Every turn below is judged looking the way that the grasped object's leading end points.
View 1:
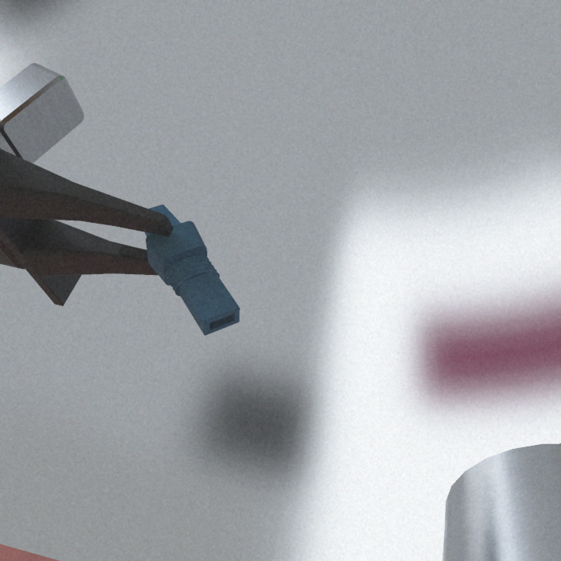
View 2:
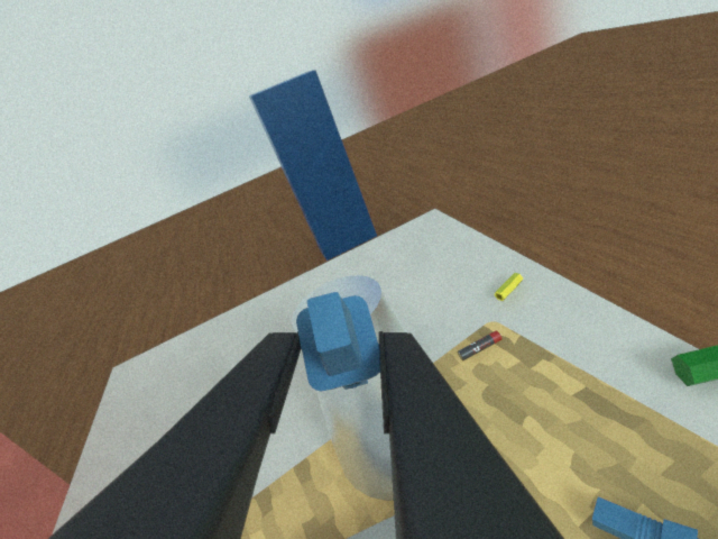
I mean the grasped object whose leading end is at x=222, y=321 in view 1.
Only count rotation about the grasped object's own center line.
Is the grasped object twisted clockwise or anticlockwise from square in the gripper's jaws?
anticlockwise
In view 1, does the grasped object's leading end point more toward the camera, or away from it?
toward
